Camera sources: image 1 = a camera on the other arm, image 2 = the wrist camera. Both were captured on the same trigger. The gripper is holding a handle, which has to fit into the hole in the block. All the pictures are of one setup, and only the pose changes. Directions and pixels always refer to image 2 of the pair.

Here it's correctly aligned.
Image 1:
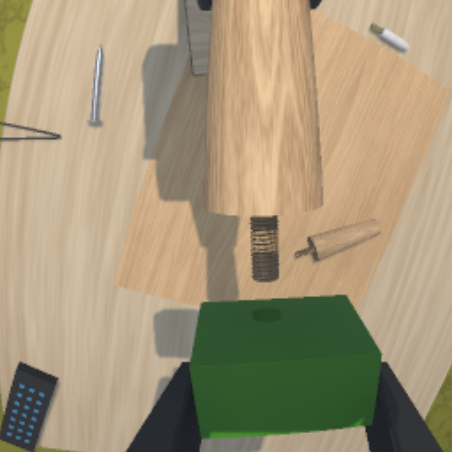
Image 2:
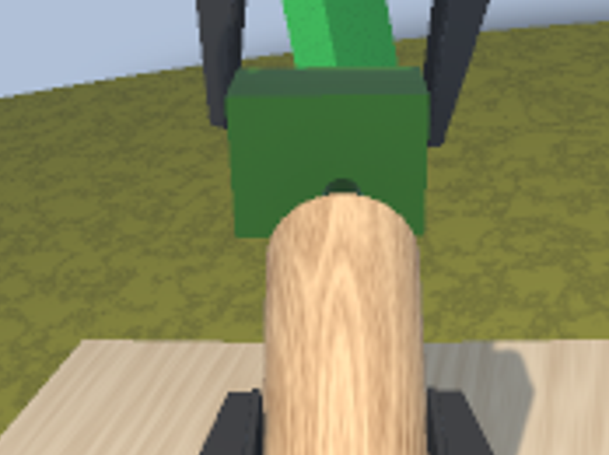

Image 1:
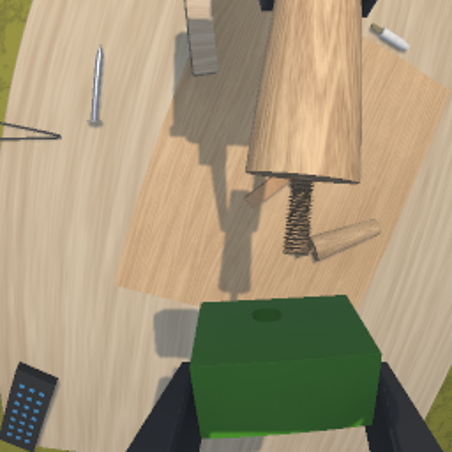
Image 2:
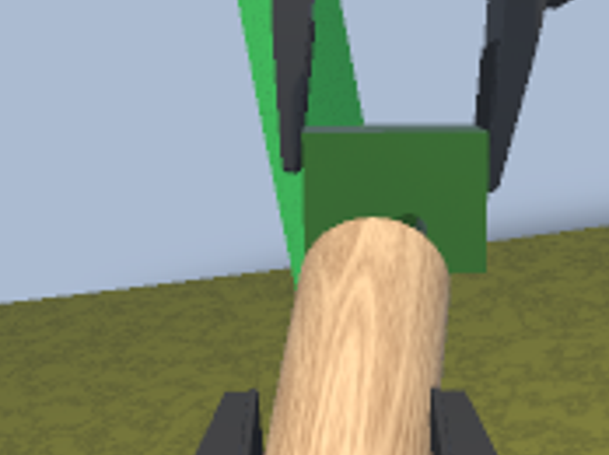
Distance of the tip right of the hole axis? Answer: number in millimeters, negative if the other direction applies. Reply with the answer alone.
-6.4
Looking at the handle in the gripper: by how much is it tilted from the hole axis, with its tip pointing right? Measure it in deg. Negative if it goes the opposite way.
6.7
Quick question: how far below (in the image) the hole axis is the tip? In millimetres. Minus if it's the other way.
0.2
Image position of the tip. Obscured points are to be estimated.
x=379, y=249
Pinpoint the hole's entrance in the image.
x=408, y=231

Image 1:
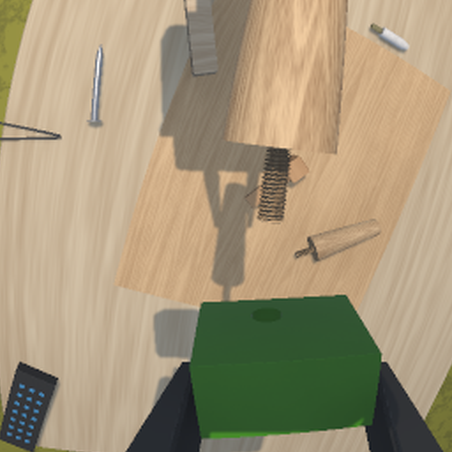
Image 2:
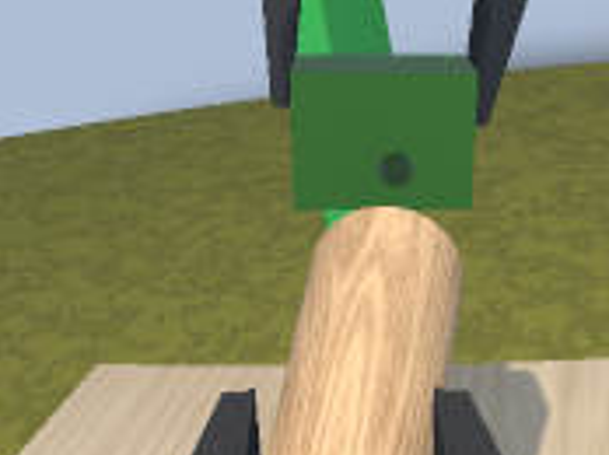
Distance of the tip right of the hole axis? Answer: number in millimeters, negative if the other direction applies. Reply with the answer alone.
-2.3
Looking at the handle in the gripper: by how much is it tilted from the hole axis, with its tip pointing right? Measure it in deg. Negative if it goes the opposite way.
8.0
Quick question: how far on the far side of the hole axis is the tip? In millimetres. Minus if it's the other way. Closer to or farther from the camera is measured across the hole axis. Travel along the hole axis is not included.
4.2
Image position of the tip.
x=394, y=234
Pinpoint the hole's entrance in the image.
x=396, y=169

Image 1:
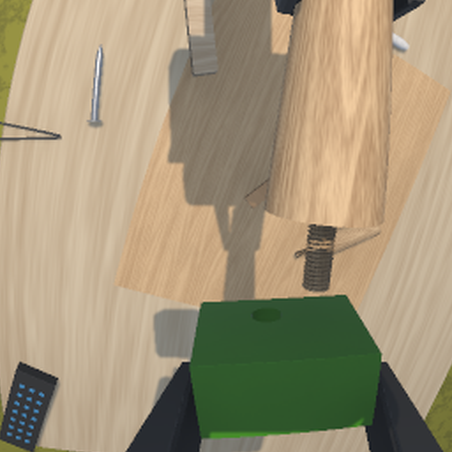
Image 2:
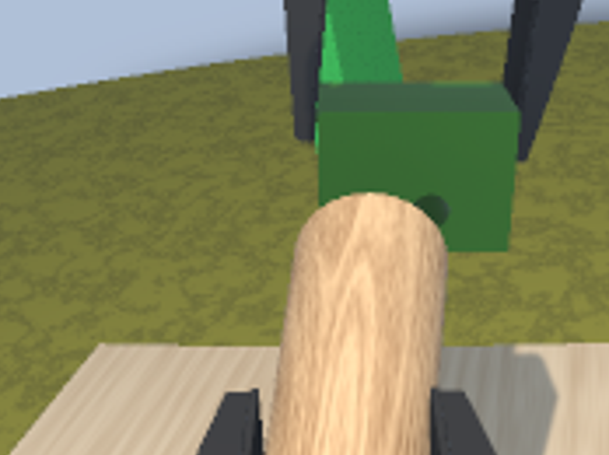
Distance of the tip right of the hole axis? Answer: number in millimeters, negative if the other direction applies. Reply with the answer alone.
-9.6
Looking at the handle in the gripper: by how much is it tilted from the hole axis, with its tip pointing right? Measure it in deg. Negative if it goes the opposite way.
5.4
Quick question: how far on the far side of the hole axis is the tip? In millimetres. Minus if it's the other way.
-4.6
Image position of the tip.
x=375, y=216
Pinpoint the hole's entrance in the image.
x=430, y=212
